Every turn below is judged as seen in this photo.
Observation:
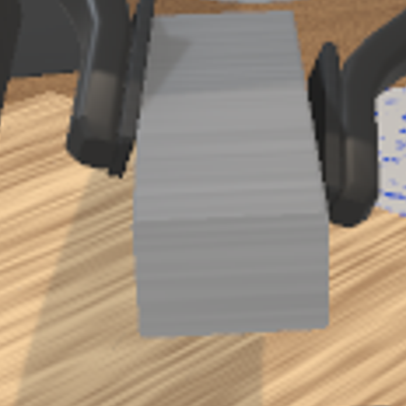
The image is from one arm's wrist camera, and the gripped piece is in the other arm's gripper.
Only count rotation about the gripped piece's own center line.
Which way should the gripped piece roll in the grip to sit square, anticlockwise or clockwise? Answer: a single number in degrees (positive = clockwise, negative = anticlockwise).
18
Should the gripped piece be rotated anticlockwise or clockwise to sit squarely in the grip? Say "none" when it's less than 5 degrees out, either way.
Clockwise
